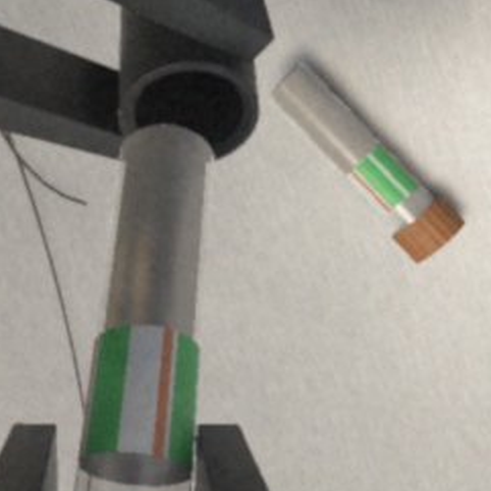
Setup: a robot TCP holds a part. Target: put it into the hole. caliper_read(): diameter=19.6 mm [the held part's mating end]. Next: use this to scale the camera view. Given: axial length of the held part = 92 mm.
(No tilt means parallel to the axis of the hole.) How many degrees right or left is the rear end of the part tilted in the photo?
6° left.
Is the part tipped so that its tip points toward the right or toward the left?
Its tip points toward the right.
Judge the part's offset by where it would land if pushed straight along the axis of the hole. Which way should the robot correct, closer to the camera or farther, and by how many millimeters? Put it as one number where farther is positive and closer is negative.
-3.0 mm
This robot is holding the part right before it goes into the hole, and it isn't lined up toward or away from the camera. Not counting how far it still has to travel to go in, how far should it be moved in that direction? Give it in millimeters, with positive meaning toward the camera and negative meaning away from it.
+3.0 mm
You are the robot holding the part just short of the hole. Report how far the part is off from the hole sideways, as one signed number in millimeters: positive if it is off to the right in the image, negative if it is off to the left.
-4.8 mm
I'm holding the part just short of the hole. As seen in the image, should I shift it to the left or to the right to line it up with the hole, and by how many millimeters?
To the right, 4.8 mm
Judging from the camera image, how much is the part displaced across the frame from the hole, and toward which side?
4.8 mm toward the left
